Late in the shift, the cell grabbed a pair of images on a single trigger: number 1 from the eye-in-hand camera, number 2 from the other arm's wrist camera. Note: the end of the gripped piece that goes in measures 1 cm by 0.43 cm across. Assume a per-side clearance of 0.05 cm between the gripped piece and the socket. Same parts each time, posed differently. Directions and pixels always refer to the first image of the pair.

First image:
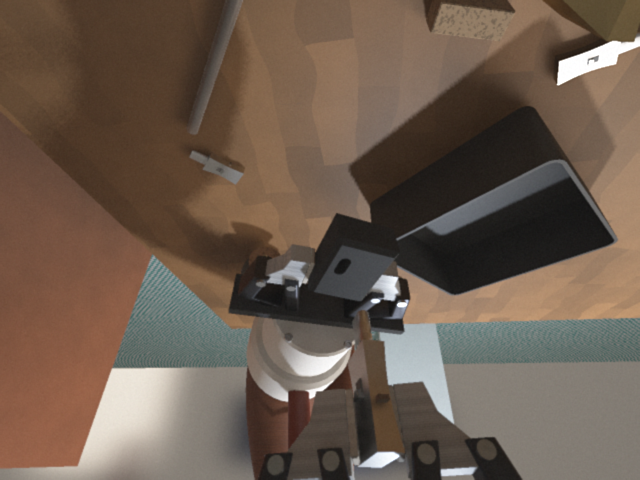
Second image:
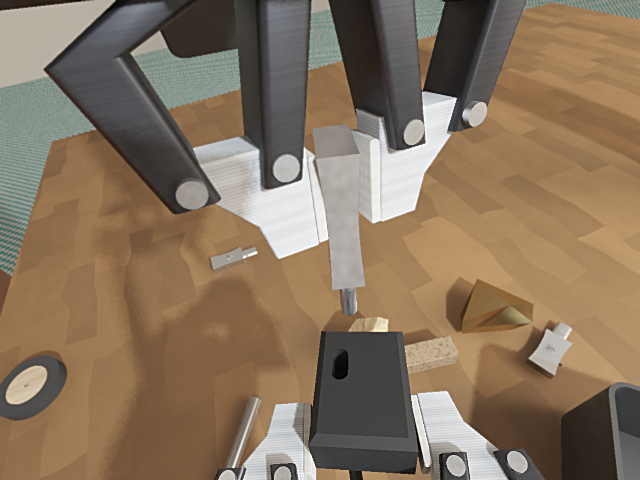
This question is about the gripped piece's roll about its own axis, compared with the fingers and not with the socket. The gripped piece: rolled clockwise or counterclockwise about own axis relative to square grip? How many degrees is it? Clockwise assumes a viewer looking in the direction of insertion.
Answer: 22 deg clockwise

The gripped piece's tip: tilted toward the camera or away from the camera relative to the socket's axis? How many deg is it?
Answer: 0 deg

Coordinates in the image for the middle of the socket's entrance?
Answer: (342, 266)

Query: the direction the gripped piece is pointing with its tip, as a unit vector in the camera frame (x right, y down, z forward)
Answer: [-0.03, -0.71, 0.71]

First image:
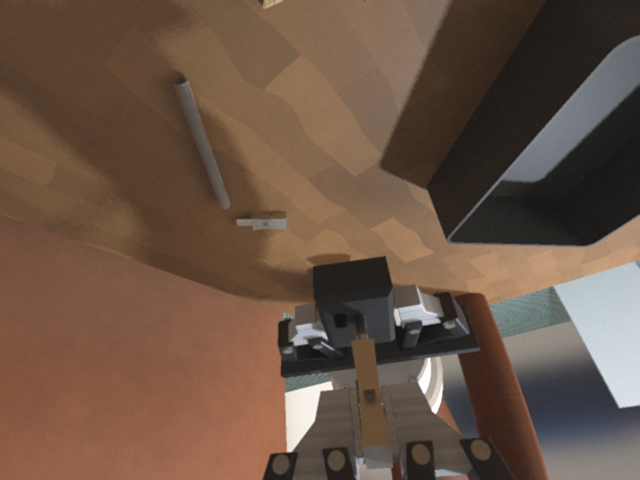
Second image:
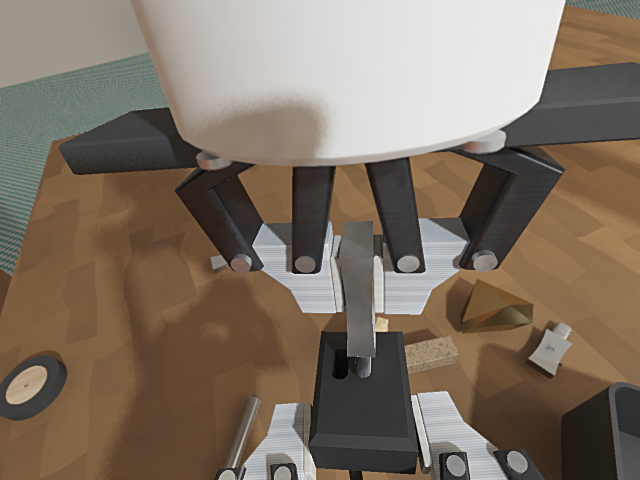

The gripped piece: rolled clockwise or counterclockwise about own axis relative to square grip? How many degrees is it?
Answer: 0 deg

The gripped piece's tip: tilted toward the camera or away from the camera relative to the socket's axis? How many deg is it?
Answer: 6 deg away

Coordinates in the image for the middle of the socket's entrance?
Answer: (340, 321)

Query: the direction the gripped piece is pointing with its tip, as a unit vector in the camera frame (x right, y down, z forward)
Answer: [-0.02, -0.63, 0.78]

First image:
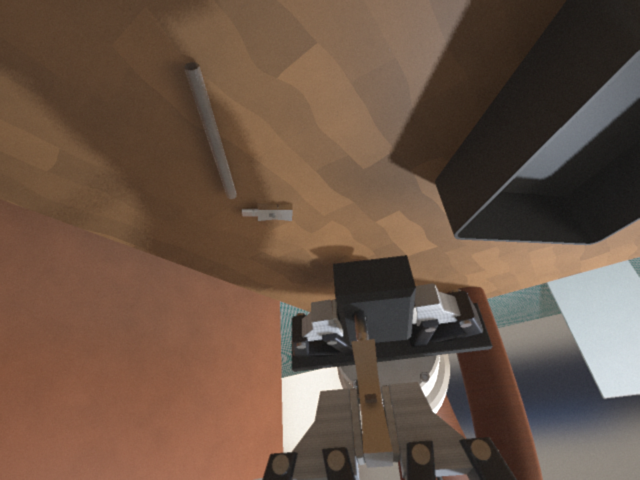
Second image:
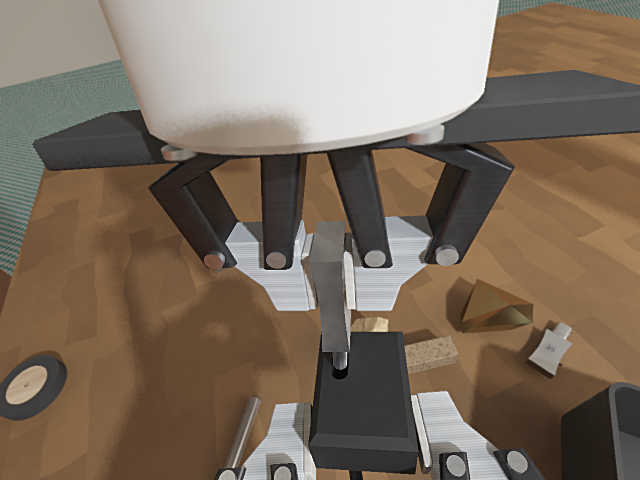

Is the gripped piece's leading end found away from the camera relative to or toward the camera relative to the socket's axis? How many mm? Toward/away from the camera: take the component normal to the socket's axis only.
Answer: 2.3 mm toward

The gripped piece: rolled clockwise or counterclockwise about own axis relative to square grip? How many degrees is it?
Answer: 0 deg

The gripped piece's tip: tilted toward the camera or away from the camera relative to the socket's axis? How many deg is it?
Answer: 2 deg away

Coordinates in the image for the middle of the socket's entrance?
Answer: (359, 319)

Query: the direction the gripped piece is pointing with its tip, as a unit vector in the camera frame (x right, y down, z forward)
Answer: [-0.03, -0.70, 0.71]

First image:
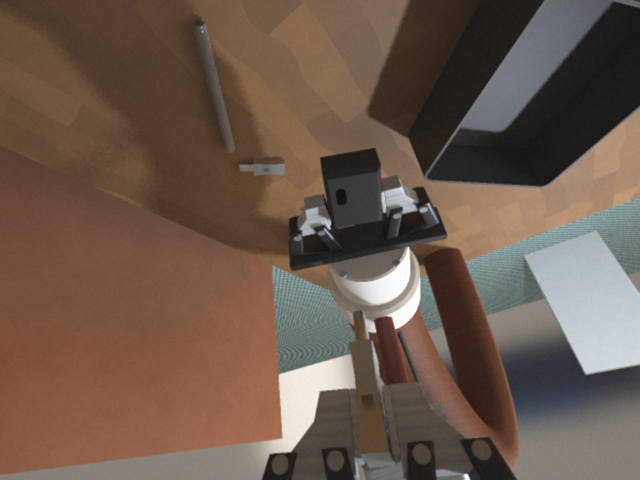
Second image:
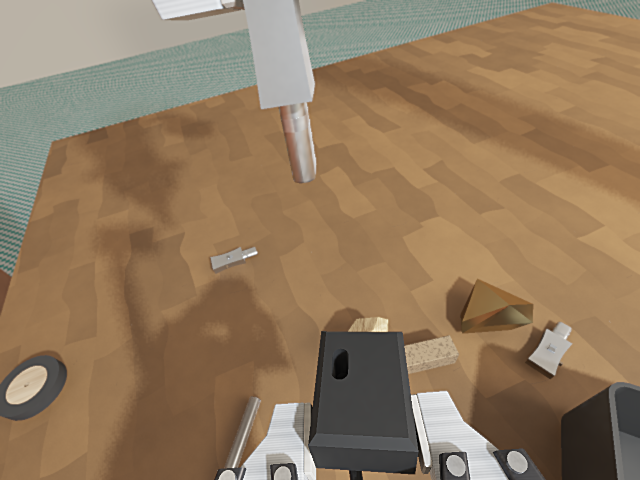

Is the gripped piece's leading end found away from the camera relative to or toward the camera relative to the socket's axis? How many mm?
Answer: 3.0 mm away

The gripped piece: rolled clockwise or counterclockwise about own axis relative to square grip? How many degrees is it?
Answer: 5 deg counterclockwise

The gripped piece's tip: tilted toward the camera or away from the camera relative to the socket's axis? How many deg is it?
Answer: 3 deg away

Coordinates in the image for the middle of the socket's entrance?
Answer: (341, 197)

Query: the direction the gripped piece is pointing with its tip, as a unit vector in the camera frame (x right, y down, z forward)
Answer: [-0.03, -0.70, 0.71]

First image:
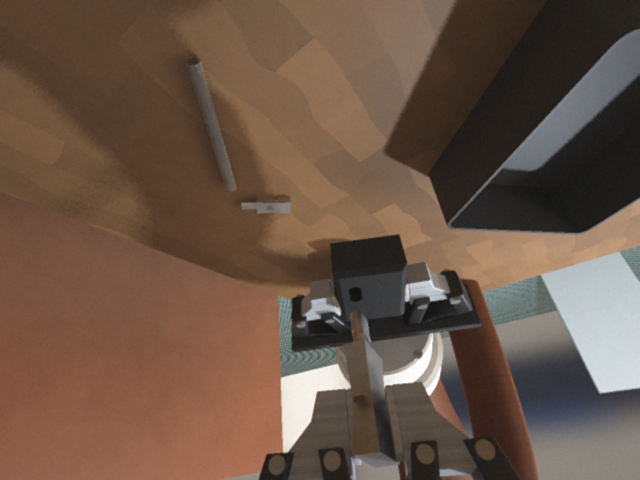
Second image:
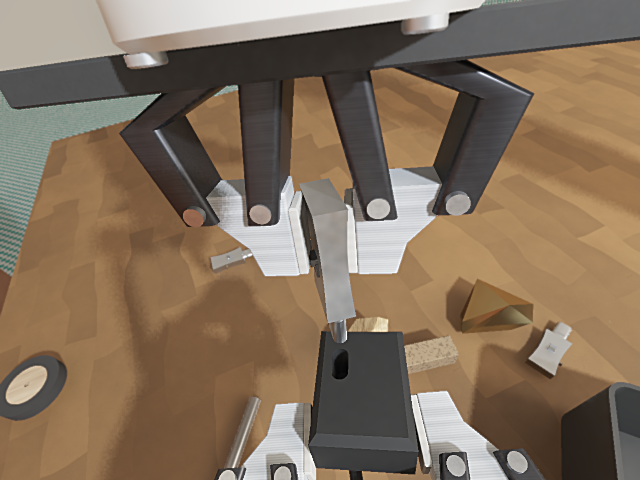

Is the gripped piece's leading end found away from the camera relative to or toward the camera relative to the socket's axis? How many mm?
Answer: 3.1 mm toward

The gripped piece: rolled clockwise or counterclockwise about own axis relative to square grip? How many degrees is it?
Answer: 18 deg counterclockwise

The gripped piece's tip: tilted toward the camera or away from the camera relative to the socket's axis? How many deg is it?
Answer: 2 deg away

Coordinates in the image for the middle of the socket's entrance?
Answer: (355, 294)

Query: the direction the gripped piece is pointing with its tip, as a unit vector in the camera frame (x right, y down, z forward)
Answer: [-0.03, -0.70, 0.71]
